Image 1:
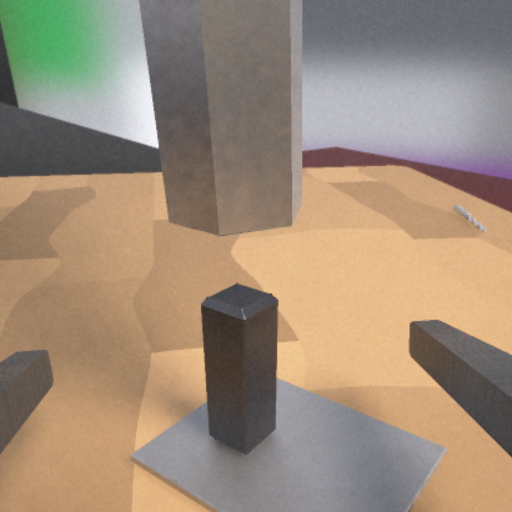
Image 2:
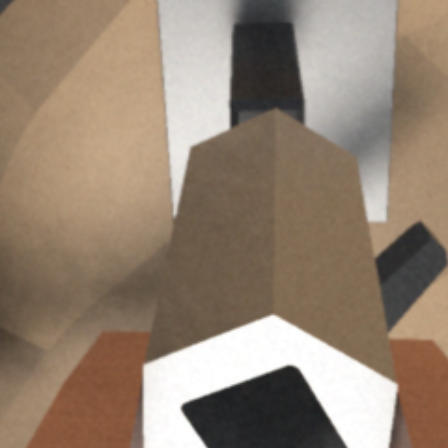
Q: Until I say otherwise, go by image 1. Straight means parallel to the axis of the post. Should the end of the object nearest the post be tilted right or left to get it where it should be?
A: left
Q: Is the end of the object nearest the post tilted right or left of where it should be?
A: right
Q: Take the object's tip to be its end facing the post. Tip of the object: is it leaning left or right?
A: Right.
